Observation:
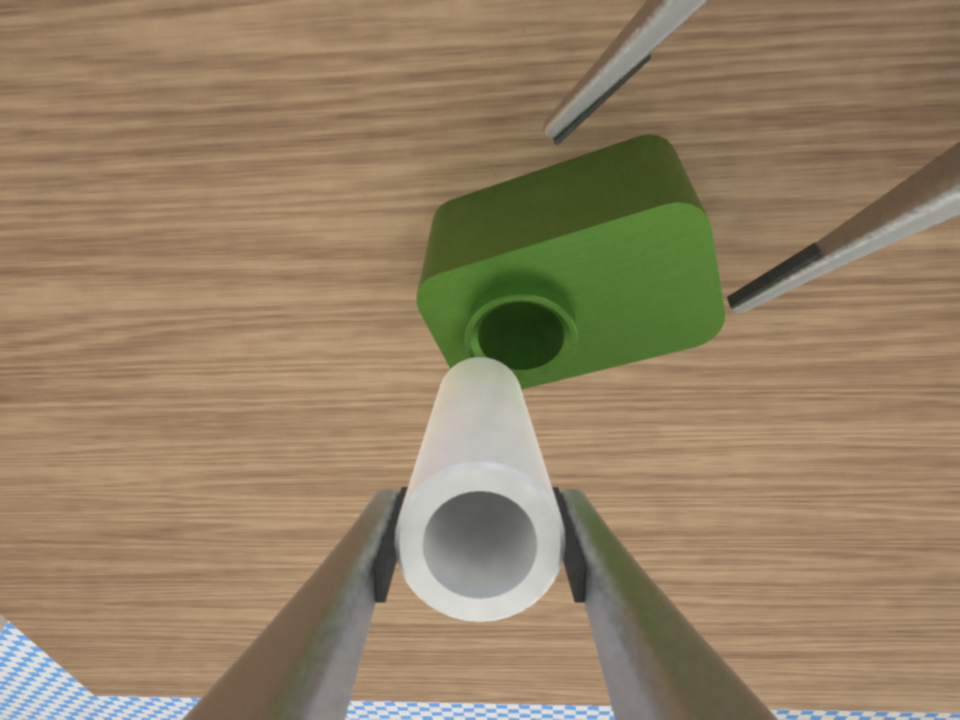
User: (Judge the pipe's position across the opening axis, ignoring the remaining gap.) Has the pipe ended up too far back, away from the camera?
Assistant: Yes

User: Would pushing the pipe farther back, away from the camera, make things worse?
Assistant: Yes

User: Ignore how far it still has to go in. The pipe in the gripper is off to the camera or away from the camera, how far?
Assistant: Away from the camera, 16.4 mm.

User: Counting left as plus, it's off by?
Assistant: 12.1 mm

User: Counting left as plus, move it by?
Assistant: -12.1 mm

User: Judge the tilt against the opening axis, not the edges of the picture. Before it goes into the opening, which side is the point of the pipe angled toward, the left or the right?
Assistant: It's angled toward the left.

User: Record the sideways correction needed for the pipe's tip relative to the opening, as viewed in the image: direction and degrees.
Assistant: Right, 2°

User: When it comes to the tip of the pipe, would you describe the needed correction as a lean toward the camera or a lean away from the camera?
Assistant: Toward
